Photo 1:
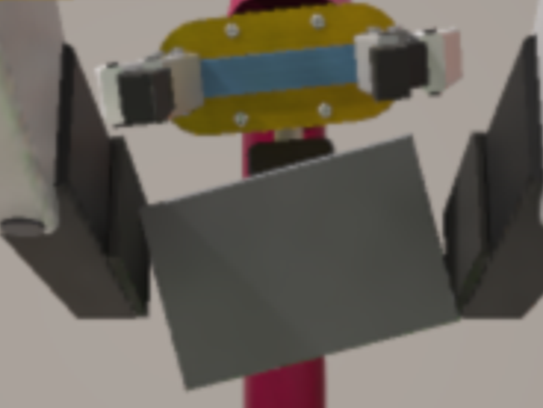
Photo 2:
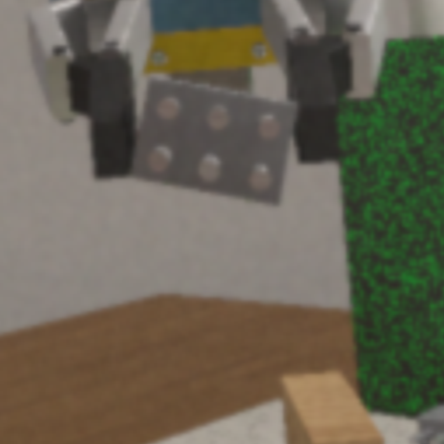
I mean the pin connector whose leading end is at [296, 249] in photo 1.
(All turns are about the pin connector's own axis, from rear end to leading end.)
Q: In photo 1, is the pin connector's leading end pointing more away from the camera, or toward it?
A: Away

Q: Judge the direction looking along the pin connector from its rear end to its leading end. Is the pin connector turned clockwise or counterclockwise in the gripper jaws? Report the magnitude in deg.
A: Counterclockwise, 14.7°

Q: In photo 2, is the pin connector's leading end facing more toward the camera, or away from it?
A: Toward

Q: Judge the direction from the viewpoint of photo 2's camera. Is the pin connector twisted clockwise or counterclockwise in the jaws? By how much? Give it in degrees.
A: Clockwise, 14.7°
